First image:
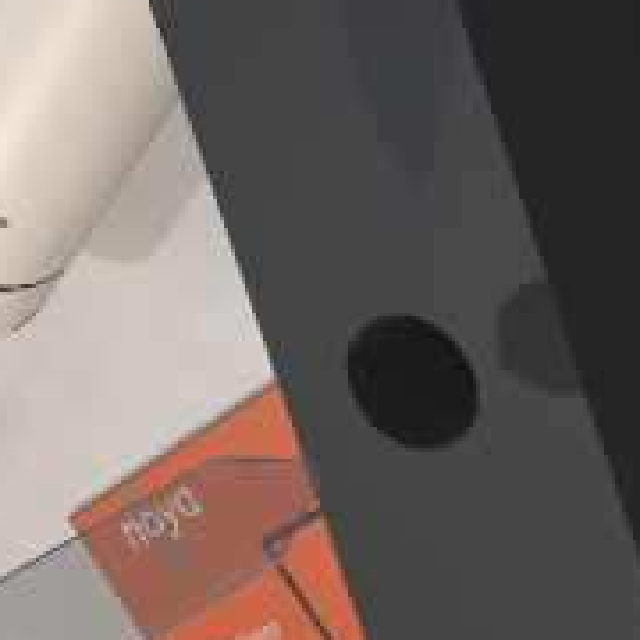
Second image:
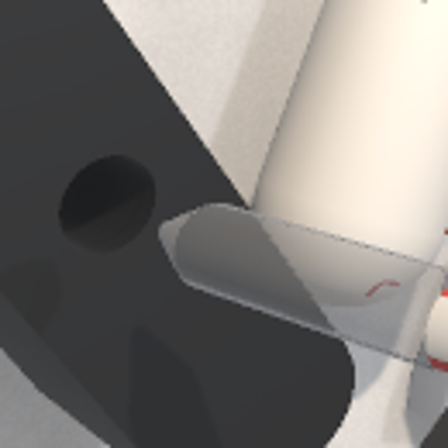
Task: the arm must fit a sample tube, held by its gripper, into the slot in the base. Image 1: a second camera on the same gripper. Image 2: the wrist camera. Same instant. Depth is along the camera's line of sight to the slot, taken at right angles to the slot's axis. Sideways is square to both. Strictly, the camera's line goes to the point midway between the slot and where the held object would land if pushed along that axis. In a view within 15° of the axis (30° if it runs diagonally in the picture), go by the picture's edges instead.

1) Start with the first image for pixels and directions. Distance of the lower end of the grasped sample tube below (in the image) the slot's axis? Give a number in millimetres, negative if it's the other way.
1.5
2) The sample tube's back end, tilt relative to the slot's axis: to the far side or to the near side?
far side
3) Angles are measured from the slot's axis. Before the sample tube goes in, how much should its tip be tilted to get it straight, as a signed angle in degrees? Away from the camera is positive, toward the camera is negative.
+6°
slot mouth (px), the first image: [411, 382]
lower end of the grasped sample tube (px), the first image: [310, 471]
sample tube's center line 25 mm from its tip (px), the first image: [81, 607]
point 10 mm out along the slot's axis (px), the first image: [343, 426]
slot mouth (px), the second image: [108, 204]
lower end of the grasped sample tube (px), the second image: [167, 231]
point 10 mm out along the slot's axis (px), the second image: [149, 227]
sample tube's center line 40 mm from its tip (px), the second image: [412, 309]
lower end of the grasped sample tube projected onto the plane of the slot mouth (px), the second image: [101, 195]
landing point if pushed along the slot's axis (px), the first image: [417, 400]
